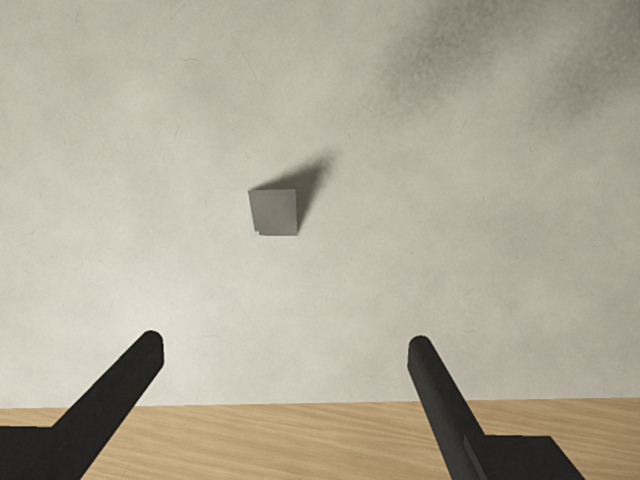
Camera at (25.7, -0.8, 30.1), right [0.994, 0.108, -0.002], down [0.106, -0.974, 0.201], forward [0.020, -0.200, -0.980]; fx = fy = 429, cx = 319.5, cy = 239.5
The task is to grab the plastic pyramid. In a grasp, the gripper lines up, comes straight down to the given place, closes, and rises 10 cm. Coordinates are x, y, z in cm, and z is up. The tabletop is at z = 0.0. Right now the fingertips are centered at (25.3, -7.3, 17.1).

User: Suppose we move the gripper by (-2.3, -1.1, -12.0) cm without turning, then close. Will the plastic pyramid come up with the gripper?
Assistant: No.

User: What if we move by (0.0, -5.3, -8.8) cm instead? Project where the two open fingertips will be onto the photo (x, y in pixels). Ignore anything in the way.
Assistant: (218, 365) and (361, 368)

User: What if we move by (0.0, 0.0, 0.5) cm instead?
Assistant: (160, 357) and (411, 362)

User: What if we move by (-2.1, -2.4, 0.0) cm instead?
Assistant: (99, 409) and (333, 414)
